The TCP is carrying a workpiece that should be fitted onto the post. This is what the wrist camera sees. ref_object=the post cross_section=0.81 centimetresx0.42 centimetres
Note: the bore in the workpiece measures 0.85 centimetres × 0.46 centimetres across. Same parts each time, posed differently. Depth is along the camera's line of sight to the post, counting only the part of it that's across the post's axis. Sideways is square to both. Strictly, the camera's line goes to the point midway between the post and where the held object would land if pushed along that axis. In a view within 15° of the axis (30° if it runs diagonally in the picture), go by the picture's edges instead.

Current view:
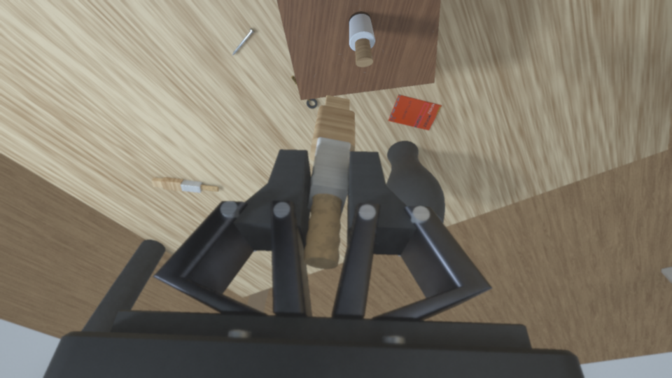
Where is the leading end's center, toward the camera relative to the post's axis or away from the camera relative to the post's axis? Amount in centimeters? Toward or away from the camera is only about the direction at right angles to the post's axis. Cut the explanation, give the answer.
away, 2.05 cm

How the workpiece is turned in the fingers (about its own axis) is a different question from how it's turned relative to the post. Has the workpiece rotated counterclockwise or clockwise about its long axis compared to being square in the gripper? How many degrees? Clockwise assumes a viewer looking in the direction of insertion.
clockwise, 10 degrees

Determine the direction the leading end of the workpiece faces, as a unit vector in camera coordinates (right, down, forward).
[0.05, -0.67, 0.74]

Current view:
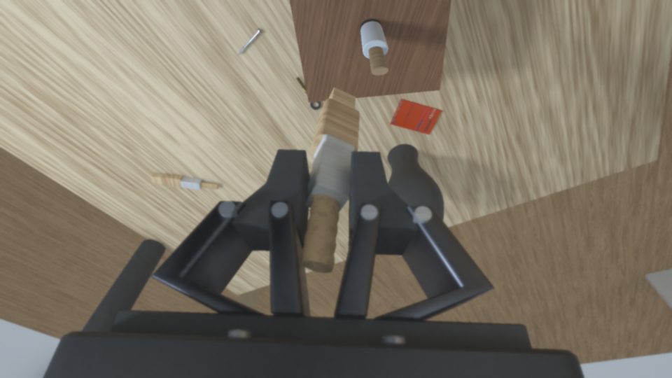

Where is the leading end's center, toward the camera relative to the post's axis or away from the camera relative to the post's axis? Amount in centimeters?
away, 1.07 cm

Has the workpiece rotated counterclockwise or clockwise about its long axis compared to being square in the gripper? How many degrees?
clockwise, 24 degrees

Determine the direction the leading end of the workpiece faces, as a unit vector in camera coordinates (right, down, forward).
[0.09, -0.71, 0.70]

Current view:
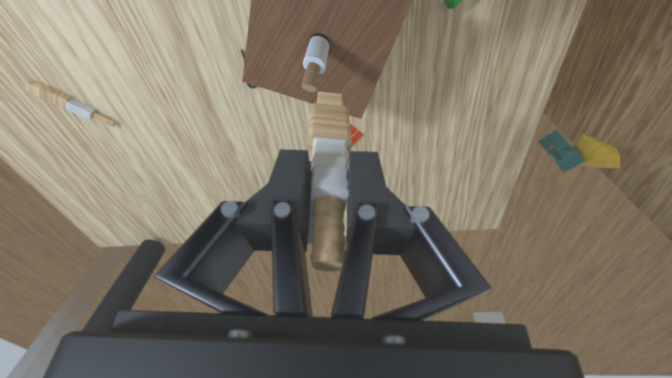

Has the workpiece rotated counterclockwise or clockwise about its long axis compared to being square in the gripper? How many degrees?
clockwise, 7 degrees

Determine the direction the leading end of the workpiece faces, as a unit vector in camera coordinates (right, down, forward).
[-0.01, -0.70, 0.72]

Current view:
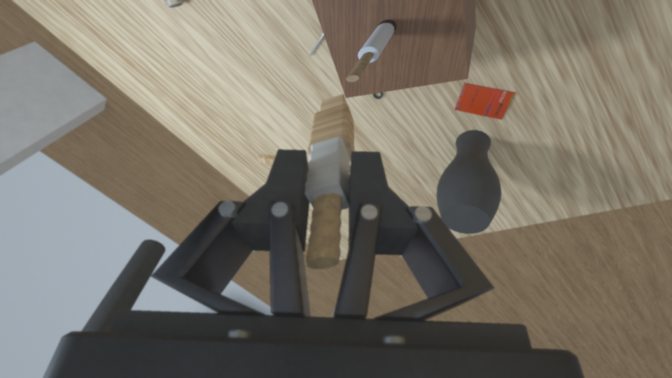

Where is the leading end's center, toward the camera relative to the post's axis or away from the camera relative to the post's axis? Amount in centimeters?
0.00 cm

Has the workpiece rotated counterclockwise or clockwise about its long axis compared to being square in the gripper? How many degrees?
counterclockwise, 20 degrees

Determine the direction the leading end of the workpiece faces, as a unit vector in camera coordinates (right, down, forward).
[0.03, -0.67, 0.74]

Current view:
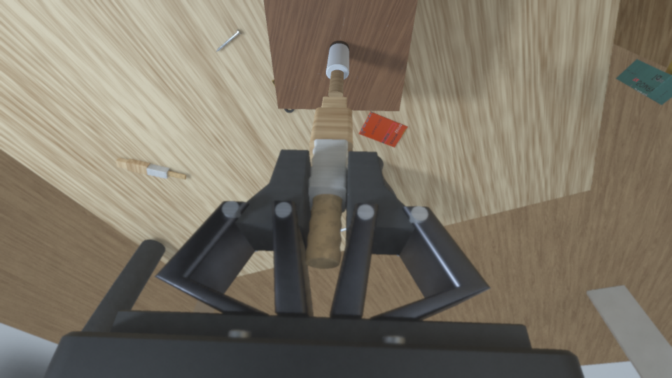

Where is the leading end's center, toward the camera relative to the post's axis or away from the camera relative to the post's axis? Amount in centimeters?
0.00 cm

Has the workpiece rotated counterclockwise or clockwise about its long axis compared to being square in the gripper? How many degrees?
0 degrees

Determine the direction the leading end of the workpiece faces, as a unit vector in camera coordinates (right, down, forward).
[0.03, -0.67, 0.74]

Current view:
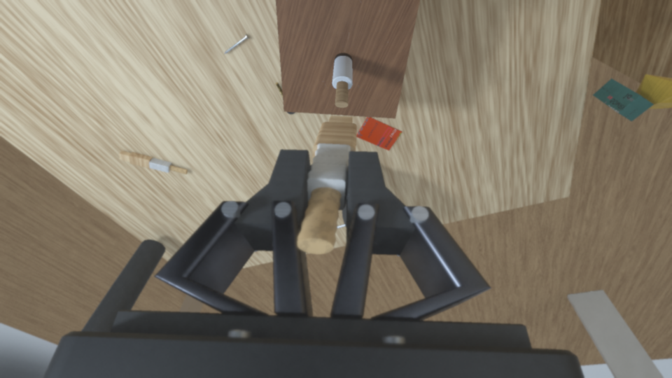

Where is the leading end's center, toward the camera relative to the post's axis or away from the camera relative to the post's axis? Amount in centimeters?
toward, 0.34 cm

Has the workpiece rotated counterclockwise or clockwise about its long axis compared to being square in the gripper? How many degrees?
0 degrees

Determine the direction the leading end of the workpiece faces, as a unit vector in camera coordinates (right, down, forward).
[0.09, -0.52, 0.85]

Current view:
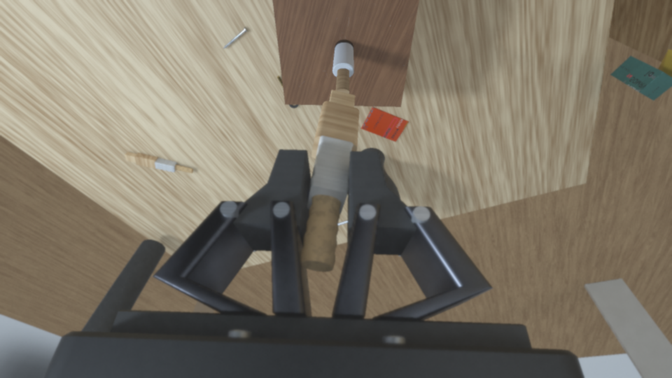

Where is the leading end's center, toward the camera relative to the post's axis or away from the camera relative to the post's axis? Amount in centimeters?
toward, 0.72 cm

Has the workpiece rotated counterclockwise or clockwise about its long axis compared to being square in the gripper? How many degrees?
clockwise, 12 degrees

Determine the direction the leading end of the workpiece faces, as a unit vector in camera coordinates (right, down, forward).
[0.09, -0.70, 0.71]

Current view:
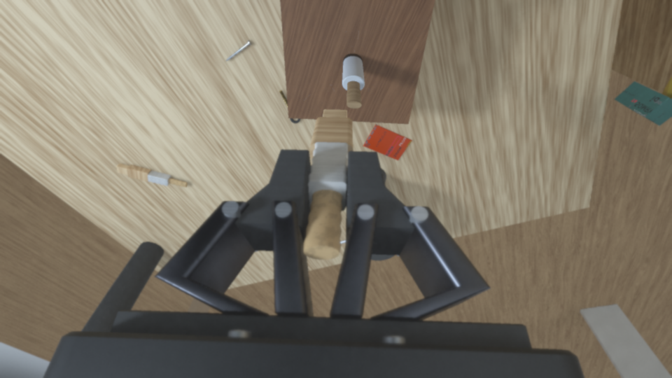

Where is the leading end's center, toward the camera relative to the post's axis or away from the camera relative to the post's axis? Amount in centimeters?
away, 0.26 cm

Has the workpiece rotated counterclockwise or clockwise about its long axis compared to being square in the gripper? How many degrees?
0 degrees

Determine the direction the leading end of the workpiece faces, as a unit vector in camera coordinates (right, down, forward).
[0.04, -0.58, 0.82]
